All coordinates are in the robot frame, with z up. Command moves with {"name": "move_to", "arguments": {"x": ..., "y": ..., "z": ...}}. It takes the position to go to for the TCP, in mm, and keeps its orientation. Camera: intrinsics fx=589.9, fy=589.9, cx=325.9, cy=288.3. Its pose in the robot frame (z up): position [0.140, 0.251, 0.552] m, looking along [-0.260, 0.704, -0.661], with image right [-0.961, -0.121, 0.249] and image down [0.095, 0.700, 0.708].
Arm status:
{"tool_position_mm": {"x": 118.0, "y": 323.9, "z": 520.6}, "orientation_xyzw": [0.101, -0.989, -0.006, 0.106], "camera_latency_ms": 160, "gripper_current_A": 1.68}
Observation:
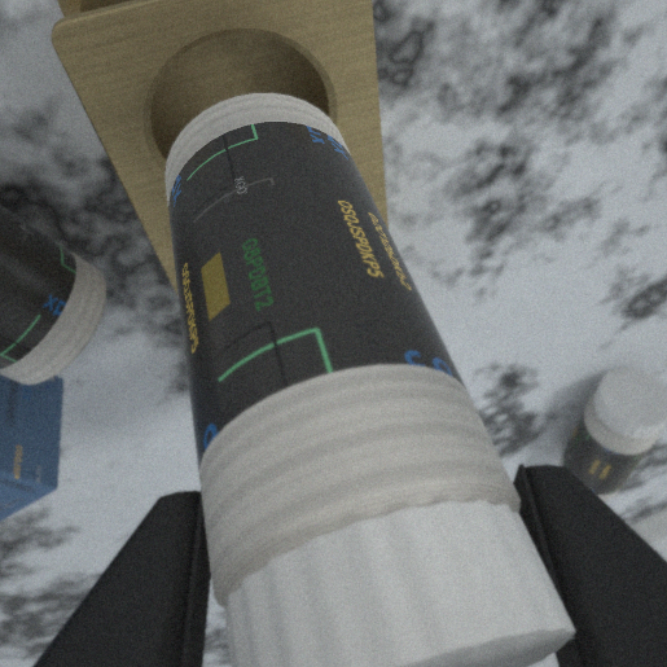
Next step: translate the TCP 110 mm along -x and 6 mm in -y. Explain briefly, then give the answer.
Now at {"x": 118.0, "y": 323.9, "z": 520.6}
Move by {"x": -110.0, "y": -6.0, "z": 0.0}
x: 118.0 - 110.0 = 8.0
y: 323.9 - 6.0 = 317.9
z: 520.6 + 0.0 = 520.6
=> {"name": "move_to", "arguments": {"x": 8.0, "y": 317.9, "z": 520.6}}
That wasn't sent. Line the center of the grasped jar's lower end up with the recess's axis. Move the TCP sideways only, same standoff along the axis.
{"name": "move_to", "arguments": {"x": 118.1, "y": 323.4, "z": 520.6}}
